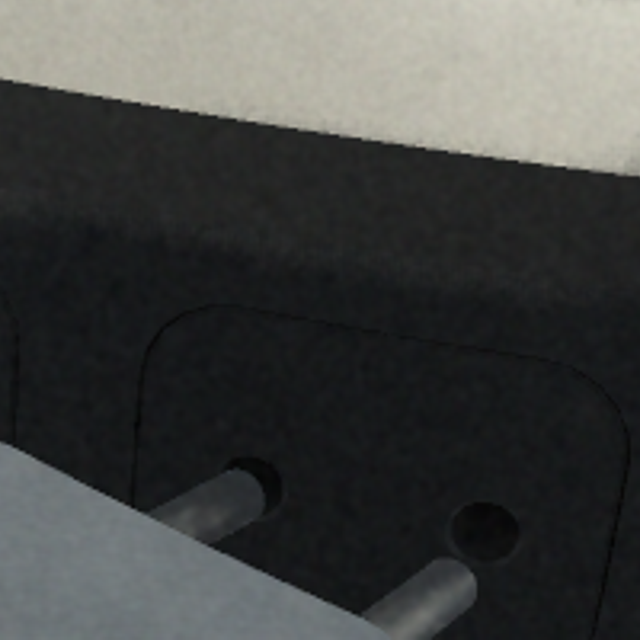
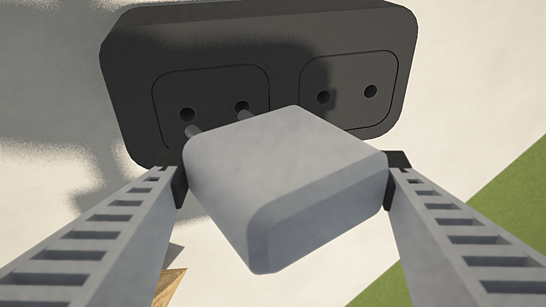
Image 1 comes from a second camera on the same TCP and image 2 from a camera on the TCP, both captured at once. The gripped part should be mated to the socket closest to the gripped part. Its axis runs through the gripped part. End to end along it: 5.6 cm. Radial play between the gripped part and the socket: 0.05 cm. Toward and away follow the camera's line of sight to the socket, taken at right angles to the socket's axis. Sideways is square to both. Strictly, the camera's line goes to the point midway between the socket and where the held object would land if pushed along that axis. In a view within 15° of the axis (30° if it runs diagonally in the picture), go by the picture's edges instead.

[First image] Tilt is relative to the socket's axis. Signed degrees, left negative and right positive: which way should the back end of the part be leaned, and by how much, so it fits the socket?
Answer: +19°

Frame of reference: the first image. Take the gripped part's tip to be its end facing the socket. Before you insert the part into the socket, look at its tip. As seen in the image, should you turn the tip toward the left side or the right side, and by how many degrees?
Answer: The left side, 19 degrees

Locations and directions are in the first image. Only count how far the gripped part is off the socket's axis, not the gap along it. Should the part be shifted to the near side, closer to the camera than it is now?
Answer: No

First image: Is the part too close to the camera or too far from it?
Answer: Too close
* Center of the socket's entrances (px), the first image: [365, 512]
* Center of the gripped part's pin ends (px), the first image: [346, 536]
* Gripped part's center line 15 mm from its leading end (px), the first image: [219, 616]
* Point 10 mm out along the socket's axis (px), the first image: [332, 572]
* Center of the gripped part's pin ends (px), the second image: [217, 122]
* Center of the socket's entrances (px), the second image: [215, 111]
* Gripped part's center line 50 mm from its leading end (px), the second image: [315, 203]
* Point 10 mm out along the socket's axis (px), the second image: [218, 124]
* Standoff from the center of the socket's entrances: 6.1 mm
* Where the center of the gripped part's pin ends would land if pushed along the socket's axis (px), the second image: [215, 114]
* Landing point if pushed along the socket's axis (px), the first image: [366, 500]
